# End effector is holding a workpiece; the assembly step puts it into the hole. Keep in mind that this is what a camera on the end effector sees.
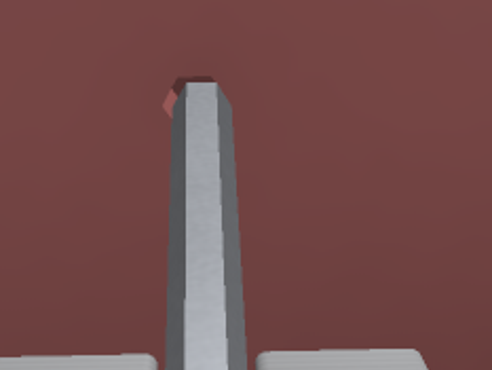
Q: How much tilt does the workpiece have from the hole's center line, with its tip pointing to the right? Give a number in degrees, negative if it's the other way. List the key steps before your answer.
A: Tip at [201, 105]
30 mm back along its center line: [204, 287]
If it were straight, that would be at [204, 287]
The difference has a component of 0.0 px to the left
At about 14.07 px/mm, that's 0.0 / 14.07 = 0.0 mm
Its rear end leans asin(0.0 / 30) = 0° that way
Final answer: 0

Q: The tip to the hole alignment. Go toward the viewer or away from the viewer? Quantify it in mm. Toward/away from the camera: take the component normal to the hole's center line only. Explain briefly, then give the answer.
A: Tip at [201, 105], hole at [195, 103]
Gap along the axis ≈ 3.4 mm
Pushed straight in, it lands at [201, 89]
Its miss has a component of 14.5 px toward the viewer
Scale that way ≈ 10.15 px/mm
Offset = 14.5 / 10.15 = 1.4 mm
Final answer: away, 1.4 mm

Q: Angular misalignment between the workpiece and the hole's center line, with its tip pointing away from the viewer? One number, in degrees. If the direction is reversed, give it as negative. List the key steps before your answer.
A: Tip at [201, 105]
30 mm back along its center line: [204, 287]
If it were straight, that would be at [204, 287]
The difference has a component of 0.0 px toward the viewer
At about 12.82 px/mm, that's 0.0 / 12.82 = 0.0 mm
Its rear end leans asin(0.0 / 30) = 0° that way
Final answer: 0

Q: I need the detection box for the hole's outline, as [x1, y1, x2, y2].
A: [164, 75, 227, 131]

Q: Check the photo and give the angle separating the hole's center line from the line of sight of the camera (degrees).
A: 25°
